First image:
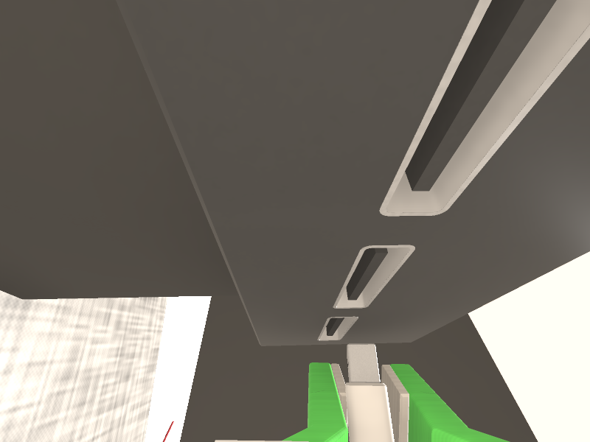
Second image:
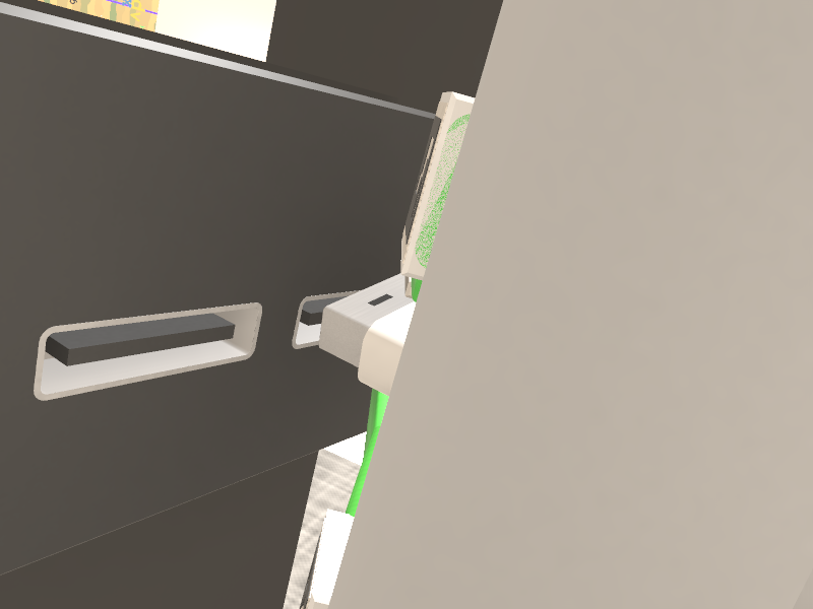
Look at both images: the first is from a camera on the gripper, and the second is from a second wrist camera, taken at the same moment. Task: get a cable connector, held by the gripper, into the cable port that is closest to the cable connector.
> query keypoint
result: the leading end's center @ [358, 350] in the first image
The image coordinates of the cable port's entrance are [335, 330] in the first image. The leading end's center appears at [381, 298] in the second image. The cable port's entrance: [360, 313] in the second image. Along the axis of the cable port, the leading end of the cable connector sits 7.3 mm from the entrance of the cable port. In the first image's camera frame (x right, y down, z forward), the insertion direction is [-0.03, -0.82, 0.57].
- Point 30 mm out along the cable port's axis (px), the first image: [347, 441]
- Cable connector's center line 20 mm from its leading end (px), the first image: [366, 429]
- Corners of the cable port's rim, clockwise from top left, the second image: [303, 301], [414, 287], [405, 323], [294, 345]
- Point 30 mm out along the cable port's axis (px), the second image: [500, 376]
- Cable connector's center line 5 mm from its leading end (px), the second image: [405, 309]
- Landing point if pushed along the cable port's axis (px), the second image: [349, 285]
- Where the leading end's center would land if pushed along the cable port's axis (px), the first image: [355, 326]
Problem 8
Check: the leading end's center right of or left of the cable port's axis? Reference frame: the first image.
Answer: Right
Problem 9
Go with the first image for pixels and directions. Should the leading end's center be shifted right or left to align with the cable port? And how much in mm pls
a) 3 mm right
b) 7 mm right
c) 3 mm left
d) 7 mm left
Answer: d
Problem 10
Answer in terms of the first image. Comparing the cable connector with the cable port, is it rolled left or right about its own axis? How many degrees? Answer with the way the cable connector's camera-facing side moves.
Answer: Left, 11°
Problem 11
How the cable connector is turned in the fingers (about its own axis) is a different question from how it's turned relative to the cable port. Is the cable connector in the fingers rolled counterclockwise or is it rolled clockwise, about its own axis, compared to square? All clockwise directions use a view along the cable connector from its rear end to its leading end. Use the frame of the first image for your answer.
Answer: Counterclockwise
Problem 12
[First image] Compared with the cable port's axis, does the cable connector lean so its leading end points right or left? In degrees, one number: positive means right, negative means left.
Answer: 3
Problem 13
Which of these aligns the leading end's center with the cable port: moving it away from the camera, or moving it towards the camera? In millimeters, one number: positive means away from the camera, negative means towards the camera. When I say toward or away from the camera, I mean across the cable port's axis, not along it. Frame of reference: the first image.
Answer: 4
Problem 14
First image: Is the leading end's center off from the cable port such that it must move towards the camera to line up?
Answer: No
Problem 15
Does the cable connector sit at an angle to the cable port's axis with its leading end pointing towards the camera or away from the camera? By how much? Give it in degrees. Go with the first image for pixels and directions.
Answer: Towards, 3°
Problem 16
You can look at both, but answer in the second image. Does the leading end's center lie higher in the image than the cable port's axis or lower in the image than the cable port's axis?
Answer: Higher
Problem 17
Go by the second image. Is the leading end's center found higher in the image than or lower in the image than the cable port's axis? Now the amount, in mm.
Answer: Higher, 4 mm
